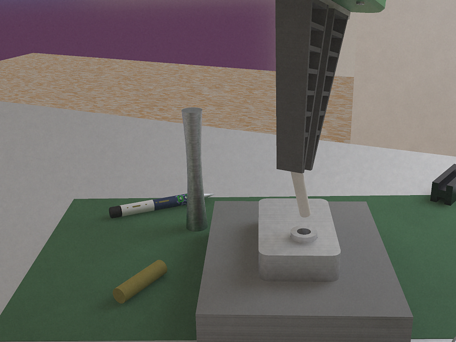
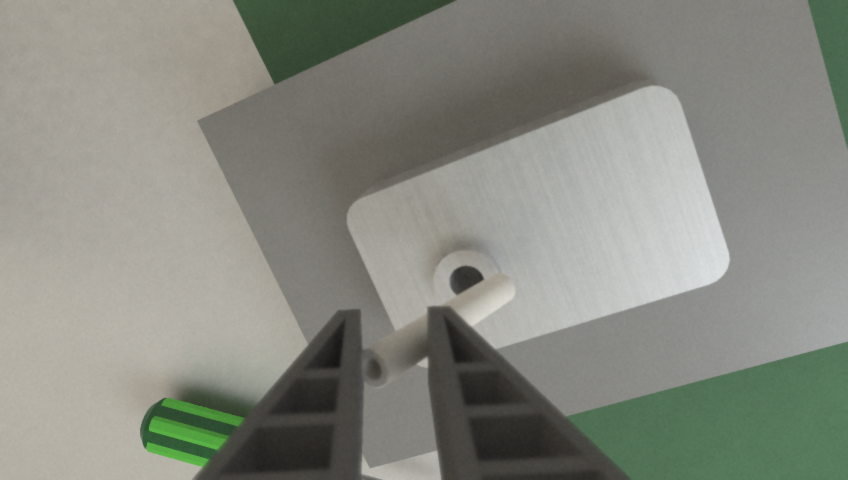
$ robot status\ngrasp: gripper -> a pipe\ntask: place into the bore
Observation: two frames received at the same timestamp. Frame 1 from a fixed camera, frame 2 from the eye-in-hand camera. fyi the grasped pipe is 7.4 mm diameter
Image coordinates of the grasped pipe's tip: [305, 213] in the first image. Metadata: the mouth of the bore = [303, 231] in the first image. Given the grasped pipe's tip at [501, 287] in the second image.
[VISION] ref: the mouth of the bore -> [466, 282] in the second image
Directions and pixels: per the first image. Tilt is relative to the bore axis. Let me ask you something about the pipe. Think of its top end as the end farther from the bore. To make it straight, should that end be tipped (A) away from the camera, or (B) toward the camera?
A

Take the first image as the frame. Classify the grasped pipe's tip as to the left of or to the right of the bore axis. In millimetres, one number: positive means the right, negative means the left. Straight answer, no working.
0.5

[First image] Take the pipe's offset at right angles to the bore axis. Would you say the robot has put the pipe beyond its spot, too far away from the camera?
Yes

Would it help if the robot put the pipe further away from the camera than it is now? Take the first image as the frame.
No

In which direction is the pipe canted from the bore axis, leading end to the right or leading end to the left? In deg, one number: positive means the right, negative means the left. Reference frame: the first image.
9

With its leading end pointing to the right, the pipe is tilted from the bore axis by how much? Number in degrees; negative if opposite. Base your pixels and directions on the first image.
9

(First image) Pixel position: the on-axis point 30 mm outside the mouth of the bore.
[305, 189]

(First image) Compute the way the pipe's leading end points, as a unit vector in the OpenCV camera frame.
[0.22, 0.73, 0.64]

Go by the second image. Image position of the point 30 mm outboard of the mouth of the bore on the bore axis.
[451, 332]

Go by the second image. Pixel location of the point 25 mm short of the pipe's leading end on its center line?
[448, 320]

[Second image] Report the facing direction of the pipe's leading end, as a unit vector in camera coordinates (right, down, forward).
[0.54, -0.22, 0.81]

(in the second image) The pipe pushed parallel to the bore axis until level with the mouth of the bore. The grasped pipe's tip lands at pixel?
[503, 275]

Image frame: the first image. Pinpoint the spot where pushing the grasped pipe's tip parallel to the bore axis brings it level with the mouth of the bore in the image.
[304, 225]
